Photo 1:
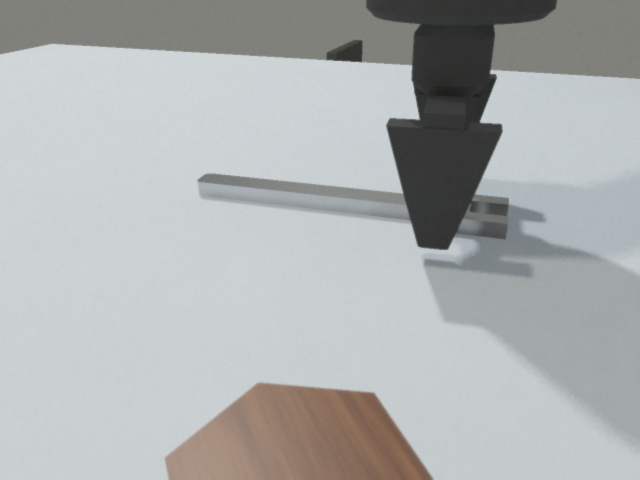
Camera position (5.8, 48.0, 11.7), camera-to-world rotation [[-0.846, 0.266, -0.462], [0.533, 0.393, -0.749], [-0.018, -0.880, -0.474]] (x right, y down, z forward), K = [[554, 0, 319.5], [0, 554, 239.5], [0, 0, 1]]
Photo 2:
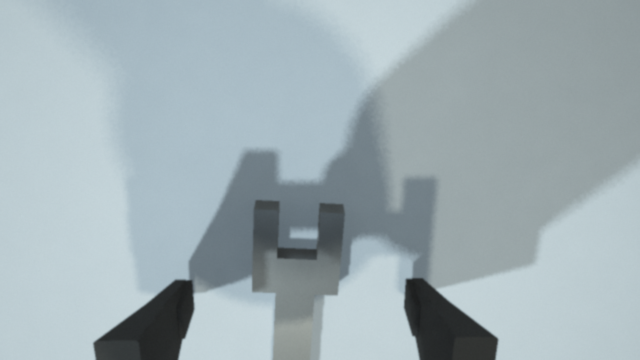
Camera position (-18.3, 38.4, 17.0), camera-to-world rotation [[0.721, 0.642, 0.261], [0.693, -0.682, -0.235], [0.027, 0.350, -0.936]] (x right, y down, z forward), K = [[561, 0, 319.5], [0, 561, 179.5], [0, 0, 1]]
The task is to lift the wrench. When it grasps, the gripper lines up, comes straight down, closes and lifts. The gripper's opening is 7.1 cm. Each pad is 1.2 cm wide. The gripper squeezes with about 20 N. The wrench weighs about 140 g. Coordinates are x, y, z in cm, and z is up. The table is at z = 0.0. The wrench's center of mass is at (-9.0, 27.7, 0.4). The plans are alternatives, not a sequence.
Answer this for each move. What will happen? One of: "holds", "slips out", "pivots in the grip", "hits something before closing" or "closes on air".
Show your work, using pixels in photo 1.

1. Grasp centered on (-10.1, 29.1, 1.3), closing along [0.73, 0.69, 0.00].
Open fingertips: (382, 221) and (403, 163)
Their height above the table: 1.3 cm
Way in: clear.
Between the pads: nothing. They close 0.5 cm short of it.
Answer: closes on air

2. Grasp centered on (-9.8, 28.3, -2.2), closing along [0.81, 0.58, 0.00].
Open fingertips: (353, 282) and (395, 219)
Their height above the table: -2.2 cm
Way in: a finger hits the table at (365, 244).
Answer: hits something before closing
